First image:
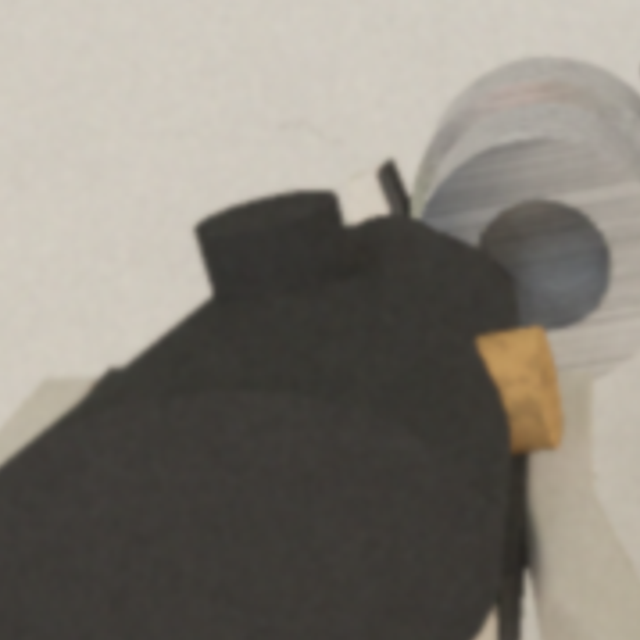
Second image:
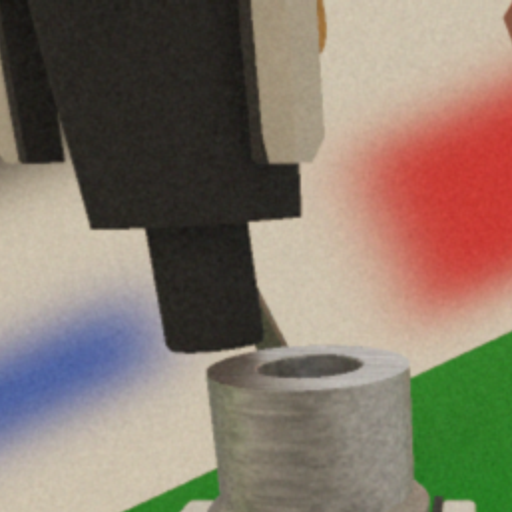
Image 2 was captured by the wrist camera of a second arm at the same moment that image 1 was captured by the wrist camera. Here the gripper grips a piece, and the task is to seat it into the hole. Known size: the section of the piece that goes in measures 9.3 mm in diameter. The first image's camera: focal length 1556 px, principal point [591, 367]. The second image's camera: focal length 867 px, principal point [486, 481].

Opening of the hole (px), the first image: [541, 268]
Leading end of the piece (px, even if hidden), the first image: [395, 275]
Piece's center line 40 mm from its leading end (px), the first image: [247, 527]
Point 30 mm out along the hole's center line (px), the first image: [525, 431]
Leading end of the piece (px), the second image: [216, 344]
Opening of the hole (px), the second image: [309, 365]
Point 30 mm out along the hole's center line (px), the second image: [282, 6]
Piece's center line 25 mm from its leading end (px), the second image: [171, 62]
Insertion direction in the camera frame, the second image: [0.00, 0.94, 0.35]
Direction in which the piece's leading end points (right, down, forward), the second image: [0.06, 0.94, 0.33]
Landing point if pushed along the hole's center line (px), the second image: [217, 357]
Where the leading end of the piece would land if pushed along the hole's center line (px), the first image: [398, 270]

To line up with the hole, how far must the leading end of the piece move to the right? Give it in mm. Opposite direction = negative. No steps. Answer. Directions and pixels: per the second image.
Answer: 9

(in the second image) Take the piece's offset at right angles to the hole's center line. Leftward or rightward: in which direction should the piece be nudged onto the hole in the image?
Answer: Rightward

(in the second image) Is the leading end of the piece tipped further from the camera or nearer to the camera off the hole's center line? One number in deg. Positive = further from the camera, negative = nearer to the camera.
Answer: -2

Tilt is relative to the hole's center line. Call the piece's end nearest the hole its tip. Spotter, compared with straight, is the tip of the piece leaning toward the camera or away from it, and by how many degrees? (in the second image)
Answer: Toward the camera, 2°

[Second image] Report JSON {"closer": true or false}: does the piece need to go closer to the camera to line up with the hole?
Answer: {"closer": true}

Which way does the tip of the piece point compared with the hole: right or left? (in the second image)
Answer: Right

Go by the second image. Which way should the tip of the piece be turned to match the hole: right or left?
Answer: Left
